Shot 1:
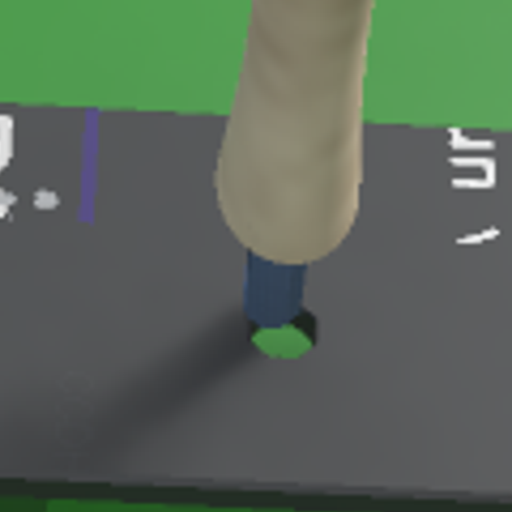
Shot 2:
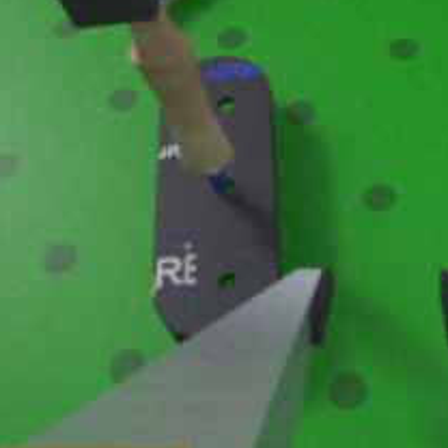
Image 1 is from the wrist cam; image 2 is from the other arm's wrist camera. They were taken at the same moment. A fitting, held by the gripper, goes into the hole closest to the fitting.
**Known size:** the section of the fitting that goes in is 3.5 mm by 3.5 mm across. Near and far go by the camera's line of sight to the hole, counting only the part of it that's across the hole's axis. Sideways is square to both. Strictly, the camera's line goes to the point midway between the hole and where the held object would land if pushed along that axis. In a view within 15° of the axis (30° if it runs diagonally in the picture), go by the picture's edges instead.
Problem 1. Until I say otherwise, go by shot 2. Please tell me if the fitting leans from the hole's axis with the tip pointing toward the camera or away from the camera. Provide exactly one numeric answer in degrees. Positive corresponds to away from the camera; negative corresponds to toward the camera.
0

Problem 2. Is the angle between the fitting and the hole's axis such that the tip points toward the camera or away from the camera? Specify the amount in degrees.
0 deg

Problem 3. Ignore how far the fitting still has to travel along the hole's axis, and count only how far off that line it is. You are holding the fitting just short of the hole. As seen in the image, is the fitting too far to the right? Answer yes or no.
No

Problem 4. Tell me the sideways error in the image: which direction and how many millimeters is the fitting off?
Left, 1.3 mm

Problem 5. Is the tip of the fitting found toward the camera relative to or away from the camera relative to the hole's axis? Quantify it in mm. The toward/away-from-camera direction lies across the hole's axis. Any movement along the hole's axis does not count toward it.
0.5 mm toward

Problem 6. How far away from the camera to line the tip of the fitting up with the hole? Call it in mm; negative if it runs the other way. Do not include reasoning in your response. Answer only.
0.5
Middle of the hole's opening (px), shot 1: [283, 329]
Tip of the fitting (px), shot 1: [270, 312]
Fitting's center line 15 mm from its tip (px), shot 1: [290, 165]
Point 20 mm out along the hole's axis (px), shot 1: [312, 130]
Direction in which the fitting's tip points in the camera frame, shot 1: [-0.07, 0.63, 0.77]
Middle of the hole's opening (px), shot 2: [227, 186]
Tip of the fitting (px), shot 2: [222, 189]
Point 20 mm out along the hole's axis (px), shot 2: [204, 133]
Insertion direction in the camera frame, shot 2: [0.04, 0.49, 0.87]
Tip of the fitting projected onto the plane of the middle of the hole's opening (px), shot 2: [222, 189]
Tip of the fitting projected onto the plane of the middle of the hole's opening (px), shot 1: [269, 313]
